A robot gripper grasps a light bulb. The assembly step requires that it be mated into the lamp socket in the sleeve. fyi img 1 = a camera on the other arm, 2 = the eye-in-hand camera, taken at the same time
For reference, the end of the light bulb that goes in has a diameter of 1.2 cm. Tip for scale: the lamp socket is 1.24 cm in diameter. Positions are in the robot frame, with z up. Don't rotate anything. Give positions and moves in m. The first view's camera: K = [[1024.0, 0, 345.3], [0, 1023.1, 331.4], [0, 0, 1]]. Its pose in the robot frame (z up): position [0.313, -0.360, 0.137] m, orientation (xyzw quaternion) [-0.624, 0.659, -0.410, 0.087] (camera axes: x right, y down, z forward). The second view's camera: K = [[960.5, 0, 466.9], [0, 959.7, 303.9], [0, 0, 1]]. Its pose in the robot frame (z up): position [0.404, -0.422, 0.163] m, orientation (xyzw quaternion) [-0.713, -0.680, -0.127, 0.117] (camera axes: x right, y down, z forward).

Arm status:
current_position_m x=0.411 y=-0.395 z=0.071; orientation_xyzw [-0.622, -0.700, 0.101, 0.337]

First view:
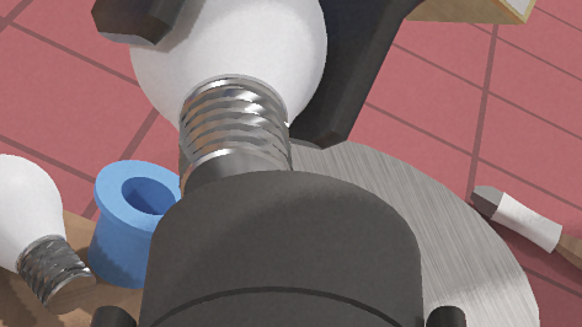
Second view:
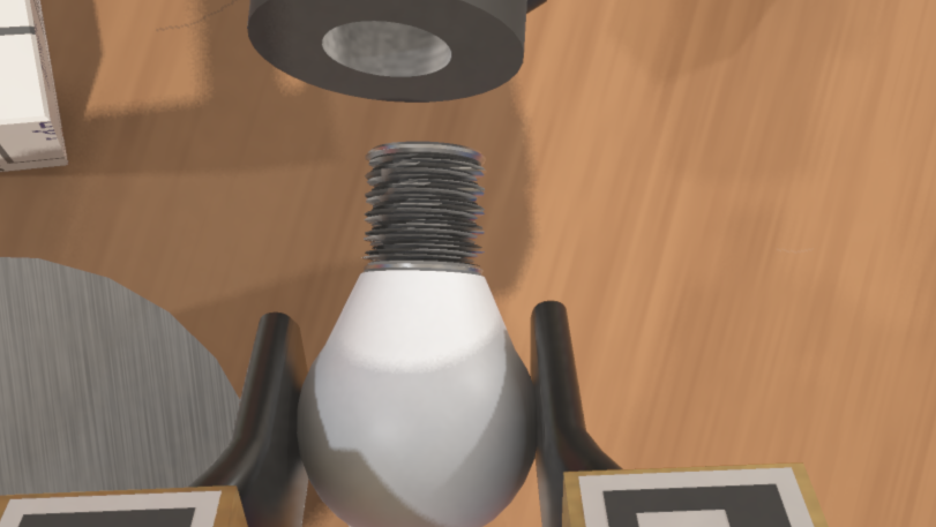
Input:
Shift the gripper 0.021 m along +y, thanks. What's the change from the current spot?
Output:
x=0.000 y=0.021 z=0.000
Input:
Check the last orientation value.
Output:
[-0.622, -0.700, 0.101, 0.337]
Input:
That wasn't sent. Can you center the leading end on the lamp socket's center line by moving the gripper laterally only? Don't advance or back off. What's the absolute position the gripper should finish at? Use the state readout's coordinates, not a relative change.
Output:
x=0.410 y=-0.400 z=0.072
